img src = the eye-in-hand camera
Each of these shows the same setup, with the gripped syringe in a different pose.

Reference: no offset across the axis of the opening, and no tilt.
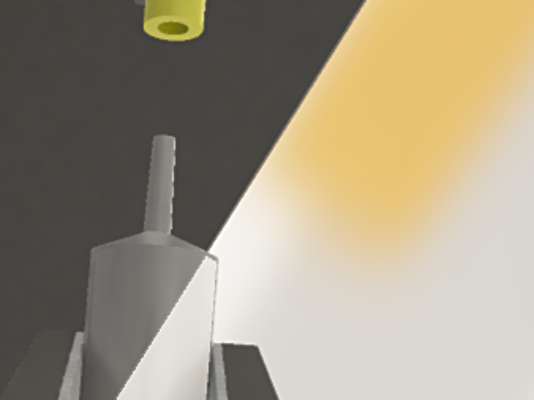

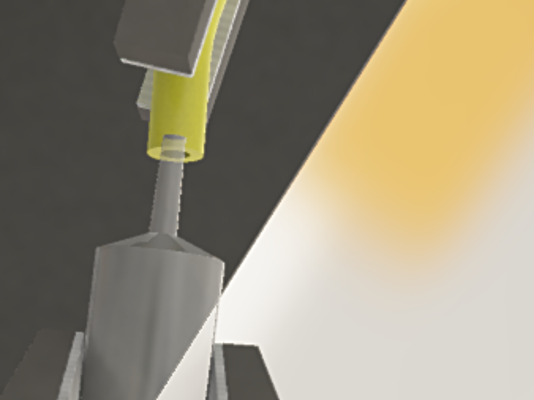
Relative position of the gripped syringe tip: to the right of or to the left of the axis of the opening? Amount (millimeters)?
0 mm
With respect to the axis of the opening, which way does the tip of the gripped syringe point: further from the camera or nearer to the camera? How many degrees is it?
Nearer, 3°
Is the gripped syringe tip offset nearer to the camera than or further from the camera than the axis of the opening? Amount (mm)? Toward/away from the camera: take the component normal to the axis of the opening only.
Nearer, 10 mm
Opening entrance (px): (175, 154)
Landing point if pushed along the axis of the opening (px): (174, 135)
